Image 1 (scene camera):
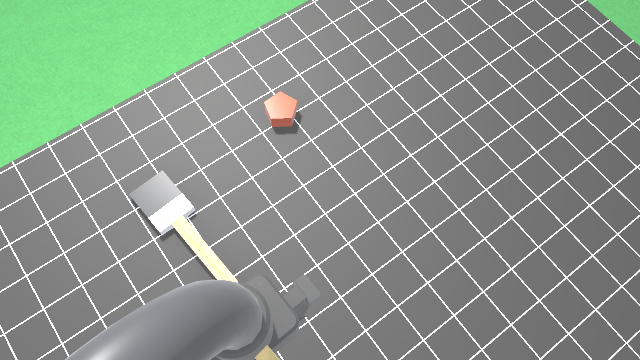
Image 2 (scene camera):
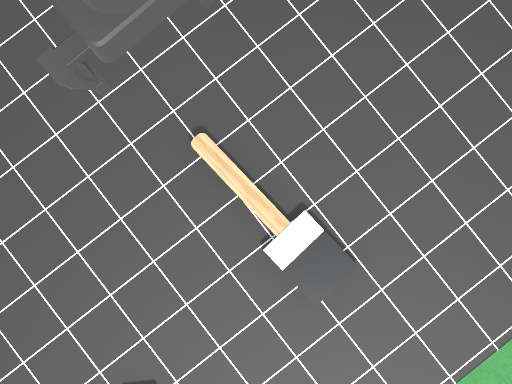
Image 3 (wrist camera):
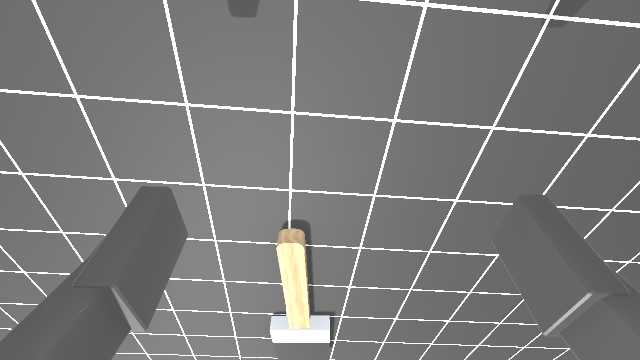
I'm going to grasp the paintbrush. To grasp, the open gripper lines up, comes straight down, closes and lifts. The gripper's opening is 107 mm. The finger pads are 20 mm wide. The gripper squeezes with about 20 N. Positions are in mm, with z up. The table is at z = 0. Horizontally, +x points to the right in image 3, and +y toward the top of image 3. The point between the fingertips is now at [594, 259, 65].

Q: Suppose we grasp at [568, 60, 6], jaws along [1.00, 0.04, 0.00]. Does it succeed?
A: Yes.
